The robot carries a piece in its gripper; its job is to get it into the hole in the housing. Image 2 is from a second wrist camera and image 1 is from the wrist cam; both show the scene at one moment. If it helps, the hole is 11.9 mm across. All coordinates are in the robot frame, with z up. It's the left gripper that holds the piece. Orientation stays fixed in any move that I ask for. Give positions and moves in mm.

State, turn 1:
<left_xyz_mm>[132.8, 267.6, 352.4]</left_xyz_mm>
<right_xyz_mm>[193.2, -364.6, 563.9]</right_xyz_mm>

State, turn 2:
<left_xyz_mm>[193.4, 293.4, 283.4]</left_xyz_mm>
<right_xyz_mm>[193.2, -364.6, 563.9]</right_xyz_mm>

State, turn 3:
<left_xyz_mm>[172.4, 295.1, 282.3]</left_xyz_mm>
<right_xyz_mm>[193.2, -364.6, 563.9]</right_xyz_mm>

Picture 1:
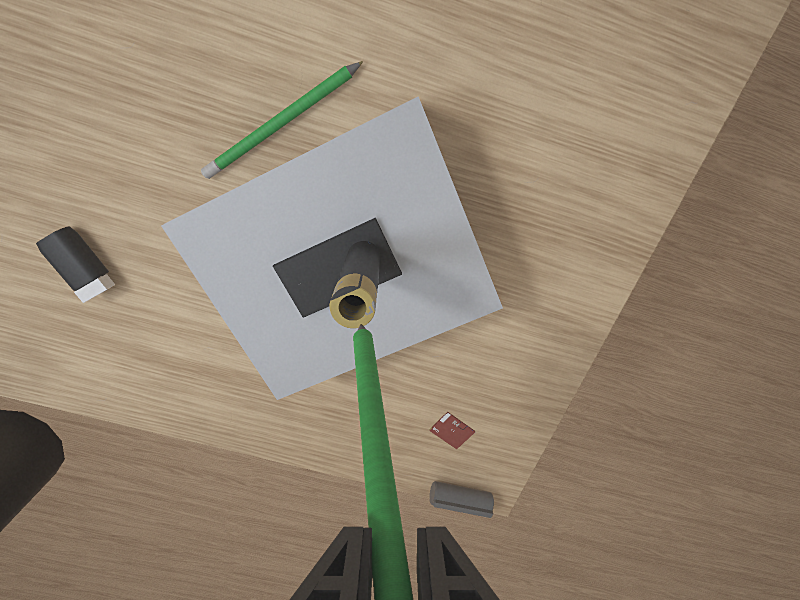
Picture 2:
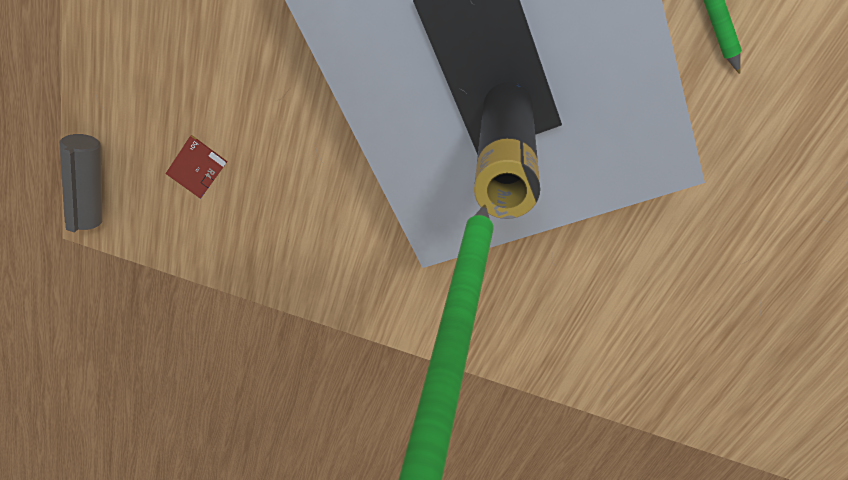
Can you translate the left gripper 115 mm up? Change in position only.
[0.0, 0.0, 115.0]
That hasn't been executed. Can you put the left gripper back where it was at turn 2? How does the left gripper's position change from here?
[21.0, -1.7, 1.1]
